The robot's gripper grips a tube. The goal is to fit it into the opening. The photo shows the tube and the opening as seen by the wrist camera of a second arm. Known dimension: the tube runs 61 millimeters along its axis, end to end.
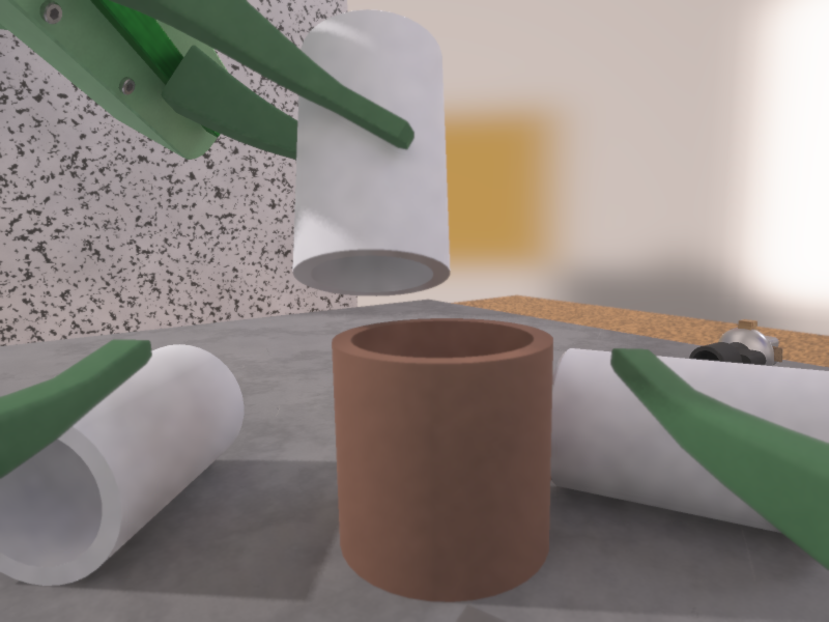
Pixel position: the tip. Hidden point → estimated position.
(372, 275)
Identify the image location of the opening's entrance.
(441, 336)
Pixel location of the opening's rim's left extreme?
(351, 338)
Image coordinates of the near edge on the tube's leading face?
(366, 249)
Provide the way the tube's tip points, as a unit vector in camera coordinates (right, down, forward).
[0.02, 0.97, -0.23]
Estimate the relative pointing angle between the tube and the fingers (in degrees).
59°
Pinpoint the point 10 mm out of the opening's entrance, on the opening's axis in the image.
(441, 292)
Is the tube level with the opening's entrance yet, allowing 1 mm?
no
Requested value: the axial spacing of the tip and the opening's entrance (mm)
12.7 mm
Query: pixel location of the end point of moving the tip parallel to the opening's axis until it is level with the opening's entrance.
(373, 327)
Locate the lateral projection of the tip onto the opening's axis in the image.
(440, 279)
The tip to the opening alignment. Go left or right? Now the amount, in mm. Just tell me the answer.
right, 15.9 mm
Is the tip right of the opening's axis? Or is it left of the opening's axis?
left
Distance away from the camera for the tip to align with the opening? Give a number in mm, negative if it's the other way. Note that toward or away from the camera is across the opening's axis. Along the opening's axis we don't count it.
-13.0
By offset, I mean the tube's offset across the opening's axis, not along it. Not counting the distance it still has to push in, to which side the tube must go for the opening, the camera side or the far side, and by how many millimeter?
To the camera side, 13.0 mm.
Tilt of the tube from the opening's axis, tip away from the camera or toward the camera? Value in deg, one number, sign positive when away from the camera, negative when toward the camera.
-22
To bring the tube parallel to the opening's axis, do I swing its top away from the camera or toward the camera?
toward
